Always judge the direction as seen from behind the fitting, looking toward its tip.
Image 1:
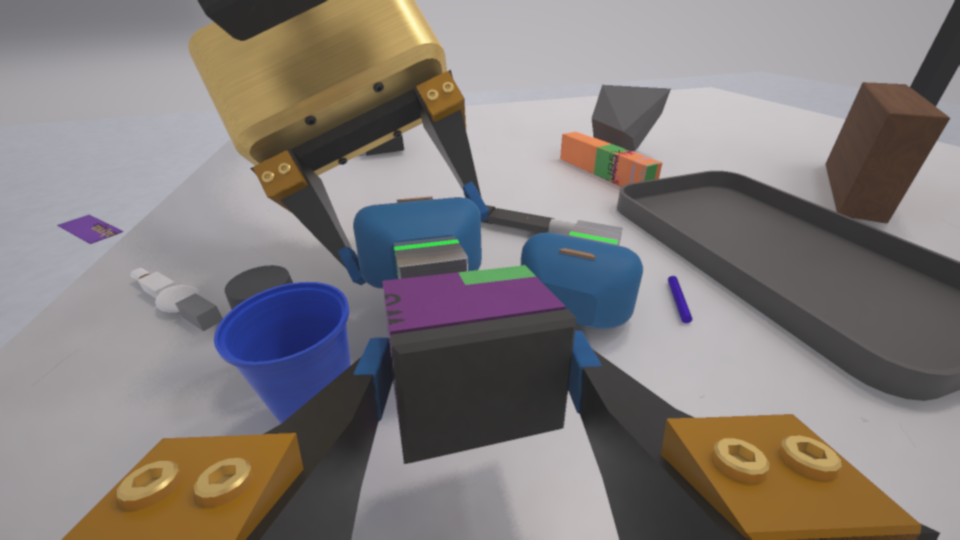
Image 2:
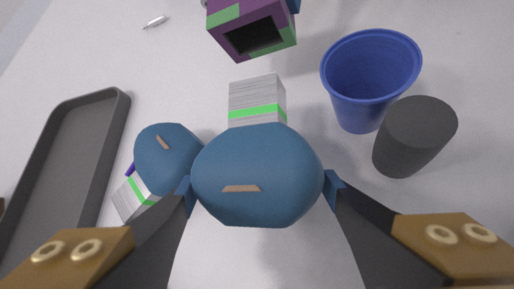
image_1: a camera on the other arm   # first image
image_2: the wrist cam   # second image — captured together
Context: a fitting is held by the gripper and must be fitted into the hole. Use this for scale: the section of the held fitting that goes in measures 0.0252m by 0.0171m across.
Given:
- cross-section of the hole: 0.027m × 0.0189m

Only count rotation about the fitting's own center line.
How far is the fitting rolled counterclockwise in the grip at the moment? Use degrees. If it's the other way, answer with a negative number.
22
